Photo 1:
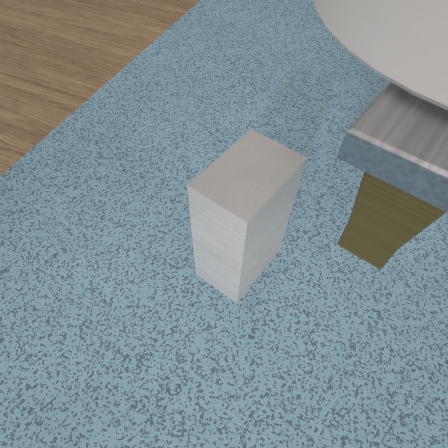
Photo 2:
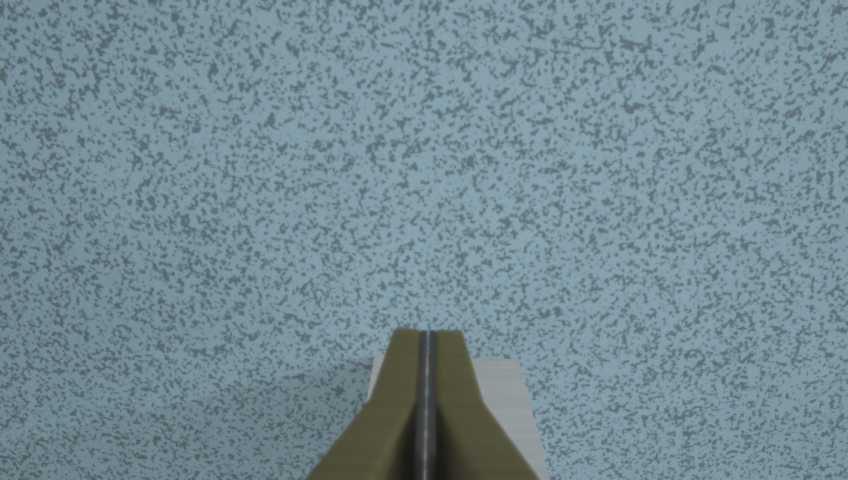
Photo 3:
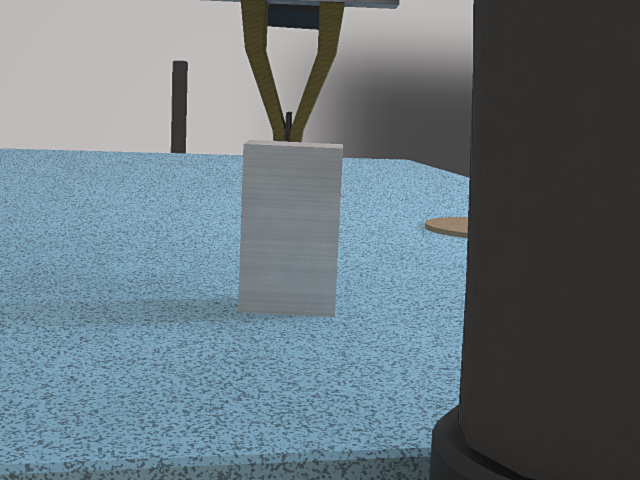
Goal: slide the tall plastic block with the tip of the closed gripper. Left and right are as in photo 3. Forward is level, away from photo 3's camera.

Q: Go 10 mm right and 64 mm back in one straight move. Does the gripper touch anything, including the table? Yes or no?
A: Yes
